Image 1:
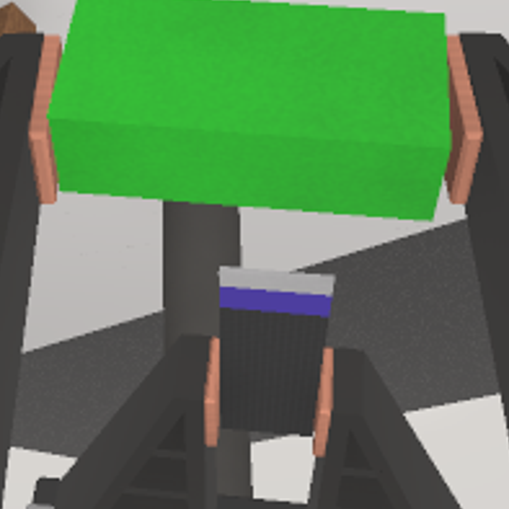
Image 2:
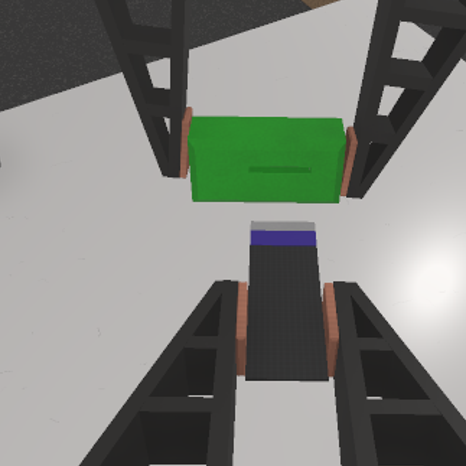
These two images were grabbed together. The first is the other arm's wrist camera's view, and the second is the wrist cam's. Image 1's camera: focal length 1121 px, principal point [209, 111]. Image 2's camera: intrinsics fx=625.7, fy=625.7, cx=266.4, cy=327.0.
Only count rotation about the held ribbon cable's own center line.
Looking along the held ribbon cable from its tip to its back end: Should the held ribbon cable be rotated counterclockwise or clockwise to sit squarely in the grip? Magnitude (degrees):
0.0°
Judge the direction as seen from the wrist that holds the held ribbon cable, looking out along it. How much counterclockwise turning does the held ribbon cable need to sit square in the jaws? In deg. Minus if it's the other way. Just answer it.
0.0
